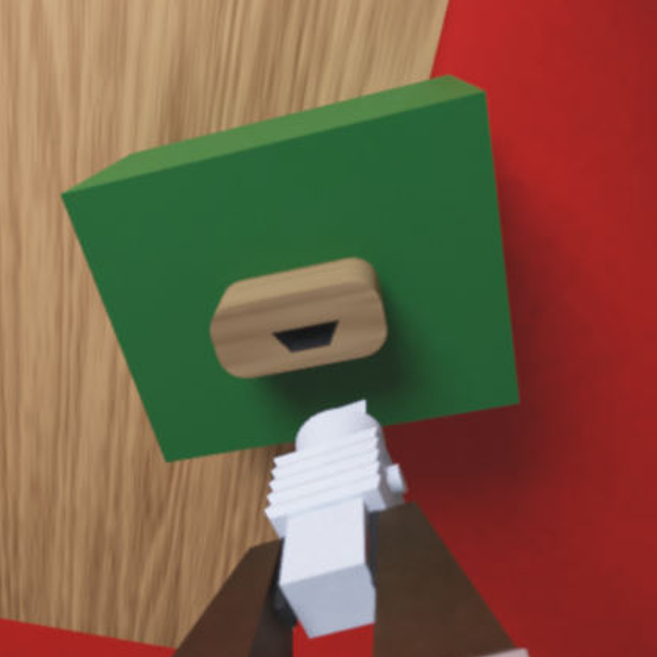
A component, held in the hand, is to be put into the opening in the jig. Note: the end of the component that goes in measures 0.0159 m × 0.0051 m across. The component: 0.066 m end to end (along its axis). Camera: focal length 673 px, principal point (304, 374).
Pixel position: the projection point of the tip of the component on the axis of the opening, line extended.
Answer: (305, 351)
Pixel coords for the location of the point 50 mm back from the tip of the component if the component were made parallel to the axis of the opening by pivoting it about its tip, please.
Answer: (338, 540)
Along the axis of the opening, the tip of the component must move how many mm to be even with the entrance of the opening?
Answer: 8 mm
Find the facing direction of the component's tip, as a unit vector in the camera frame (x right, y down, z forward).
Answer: [0.06, -0.46, 0.88]
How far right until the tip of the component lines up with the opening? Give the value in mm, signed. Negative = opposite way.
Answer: -10
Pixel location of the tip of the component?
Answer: (340, 416)
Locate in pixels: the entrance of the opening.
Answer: (307, 338)
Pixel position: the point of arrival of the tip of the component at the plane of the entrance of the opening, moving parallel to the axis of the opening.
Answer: (341, 401)
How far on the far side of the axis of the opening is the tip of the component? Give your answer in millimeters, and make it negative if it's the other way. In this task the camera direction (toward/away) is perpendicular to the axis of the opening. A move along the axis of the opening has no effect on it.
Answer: 19
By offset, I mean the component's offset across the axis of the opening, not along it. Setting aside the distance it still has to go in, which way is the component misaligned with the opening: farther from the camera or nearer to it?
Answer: Farther
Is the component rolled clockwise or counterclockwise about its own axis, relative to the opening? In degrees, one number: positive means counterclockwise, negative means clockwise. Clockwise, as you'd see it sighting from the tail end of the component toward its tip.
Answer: 9
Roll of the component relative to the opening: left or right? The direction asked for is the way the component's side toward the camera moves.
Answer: left
